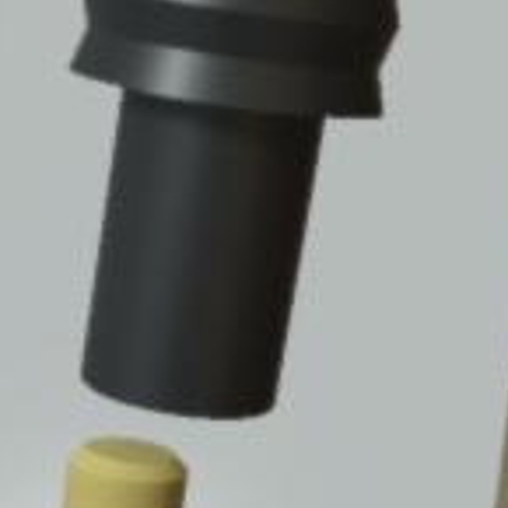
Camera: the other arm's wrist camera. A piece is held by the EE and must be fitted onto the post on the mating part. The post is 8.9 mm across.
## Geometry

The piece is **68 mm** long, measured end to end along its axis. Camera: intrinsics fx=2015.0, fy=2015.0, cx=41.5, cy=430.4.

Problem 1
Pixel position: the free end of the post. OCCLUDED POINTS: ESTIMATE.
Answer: [129, 450]
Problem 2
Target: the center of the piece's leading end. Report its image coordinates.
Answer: [176, 392]
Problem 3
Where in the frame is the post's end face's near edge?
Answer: [127, 462]
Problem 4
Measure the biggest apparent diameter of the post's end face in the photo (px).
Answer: 93 px
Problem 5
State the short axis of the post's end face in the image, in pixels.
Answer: 24 px
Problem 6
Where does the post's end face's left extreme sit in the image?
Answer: [83, 444]
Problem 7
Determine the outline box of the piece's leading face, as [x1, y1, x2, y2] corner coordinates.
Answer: [79, 366, 274, 421]
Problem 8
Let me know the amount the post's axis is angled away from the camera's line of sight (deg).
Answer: 75°
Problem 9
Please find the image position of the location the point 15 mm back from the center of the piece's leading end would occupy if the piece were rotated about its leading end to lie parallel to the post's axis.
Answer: [203, 192]
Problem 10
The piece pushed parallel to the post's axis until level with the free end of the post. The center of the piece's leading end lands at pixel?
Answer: [170, 444]
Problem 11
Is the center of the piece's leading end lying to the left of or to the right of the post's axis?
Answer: right
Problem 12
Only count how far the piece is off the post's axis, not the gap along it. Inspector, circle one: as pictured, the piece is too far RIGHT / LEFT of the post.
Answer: Right
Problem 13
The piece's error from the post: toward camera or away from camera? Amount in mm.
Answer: Away from camera, 3.0 mm.
